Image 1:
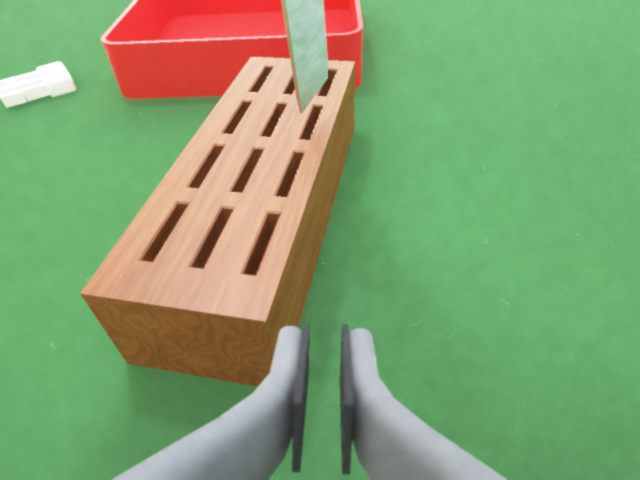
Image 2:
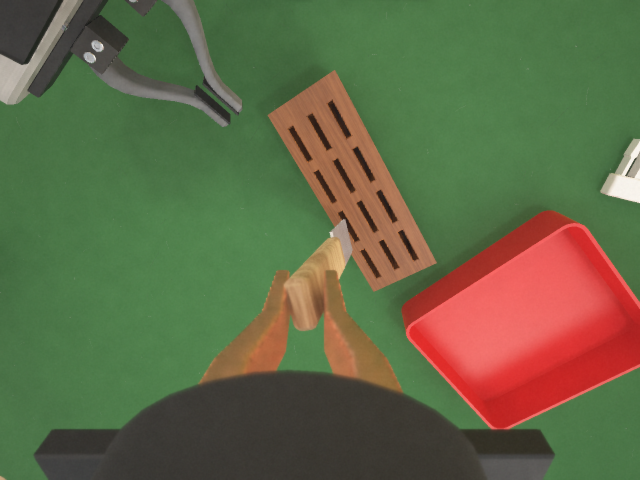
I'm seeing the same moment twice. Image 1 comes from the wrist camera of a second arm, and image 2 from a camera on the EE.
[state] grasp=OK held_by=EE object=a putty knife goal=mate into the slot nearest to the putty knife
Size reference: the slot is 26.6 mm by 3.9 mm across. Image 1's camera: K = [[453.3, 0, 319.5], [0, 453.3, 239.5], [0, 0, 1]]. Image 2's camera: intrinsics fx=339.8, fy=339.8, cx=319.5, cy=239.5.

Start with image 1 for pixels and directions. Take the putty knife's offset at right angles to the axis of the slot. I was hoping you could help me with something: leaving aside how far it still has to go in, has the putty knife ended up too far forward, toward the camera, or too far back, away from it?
back
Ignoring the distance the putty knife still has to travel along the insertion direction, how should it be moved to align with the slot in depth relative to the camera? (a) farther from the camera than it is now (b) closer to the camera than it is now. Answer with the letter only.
b
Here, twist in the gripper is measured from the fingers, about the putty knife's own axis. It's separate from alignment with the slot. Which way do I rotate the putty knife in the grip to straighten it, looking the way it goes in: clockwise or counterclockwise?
clockwise
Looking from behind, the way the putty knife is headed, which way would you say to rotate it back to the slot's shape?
Counterclockwise.
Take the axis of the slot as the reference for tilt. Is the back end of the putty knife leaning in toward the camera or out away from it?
toward
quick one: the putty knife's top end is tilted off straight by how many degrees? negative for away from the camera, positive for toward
+10°
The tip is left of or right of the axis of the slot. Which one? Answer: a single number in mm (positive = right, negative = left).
1.8
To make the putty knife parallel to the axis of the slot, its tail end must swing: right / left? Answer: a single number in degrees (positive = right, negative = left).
3
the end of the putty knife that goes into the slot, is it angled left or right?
right
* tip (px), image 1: (314, 95)
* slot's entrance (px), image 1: (311, 121)
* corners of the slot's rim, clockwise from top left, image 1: (313, 104), (322, 105), (309, 139), (299, 138)
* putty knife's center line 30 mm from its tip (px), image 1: (306, 23)
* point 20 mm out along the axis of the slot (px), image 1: (308, 74)
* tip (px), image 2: (348, 234)
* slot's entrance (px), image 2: (348, 226)
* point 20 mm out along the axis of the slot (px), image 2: (348, 235)
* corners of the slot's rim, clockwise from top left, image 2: (337, 213), (342, 210), (359, 240), (355, 242)
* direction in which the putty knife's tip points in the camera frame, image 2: [0.20, -0.19, 0.96]
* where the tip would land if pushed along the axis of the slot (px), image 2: (348, 230)
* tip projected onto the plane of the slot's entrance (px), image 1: (315, 118)
